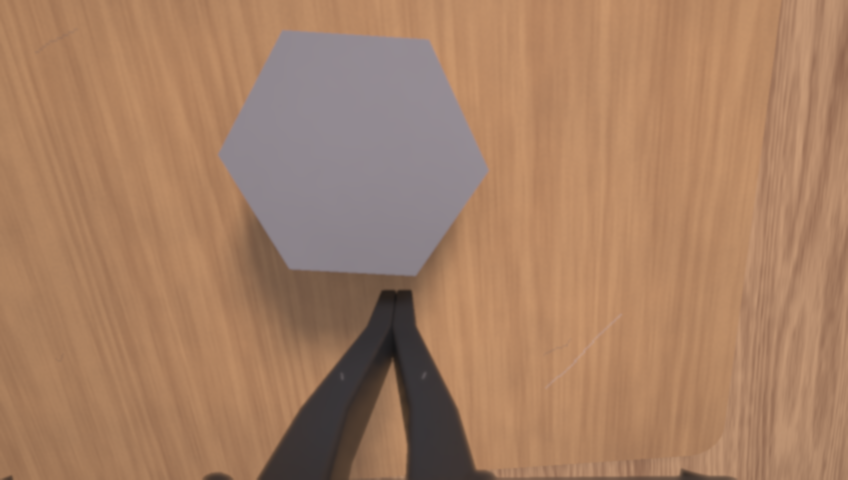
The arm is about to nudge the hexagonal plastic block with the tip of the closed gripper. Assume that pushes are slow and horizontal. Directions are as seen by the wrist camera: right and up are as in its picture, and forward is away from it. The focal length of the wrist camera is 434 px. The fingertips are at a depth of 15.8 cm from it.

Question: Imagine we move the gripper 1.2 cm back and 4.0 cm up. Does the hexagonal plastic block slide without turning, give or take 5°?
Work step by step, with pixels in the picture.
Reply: The push goes from [397, 306] to [394, 193].
In the picture, it goes mostly up.
The center of mass is at [362, 156].
The push's line passes right of the center of mass.
Pushing up, right of the center of mass, turns it counterclockwise.
Answer: No.
